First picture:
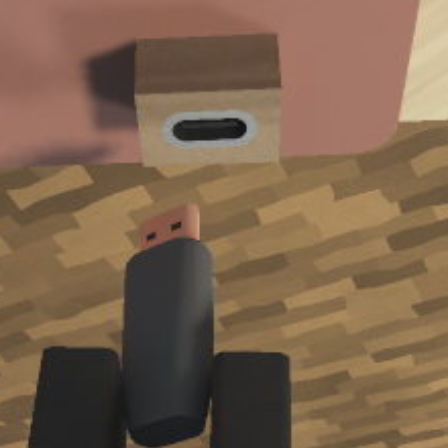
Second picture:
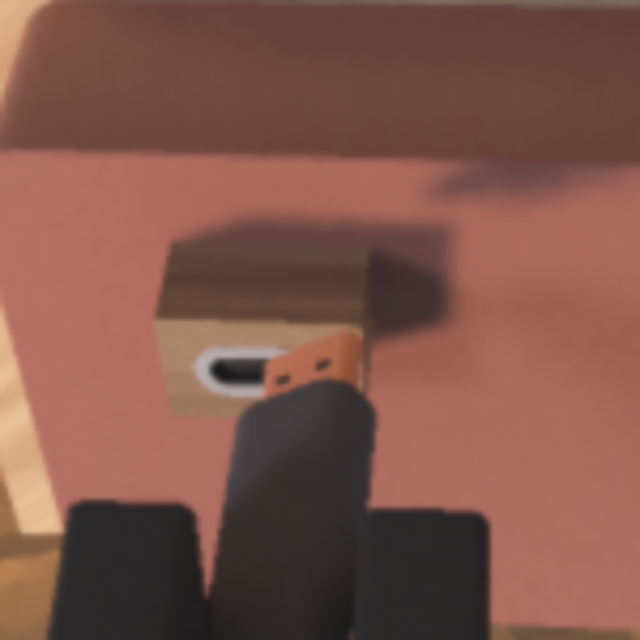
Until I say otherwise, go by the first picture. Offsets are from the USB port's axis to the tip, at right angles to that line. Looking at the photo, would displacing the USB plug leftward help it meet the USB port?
No

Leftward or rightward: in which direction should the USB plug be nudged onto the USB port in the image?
Rightward

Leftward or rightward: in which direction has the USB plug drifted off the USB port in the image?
Leftward

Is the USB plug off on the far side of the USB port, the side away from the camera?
Yes

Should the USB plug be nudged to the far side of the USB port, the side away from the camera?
No

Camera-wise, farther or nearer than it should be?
Farther

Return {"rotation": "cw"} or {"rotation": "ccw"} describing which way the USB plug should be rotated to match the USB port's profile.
{"rotation": "cw"}
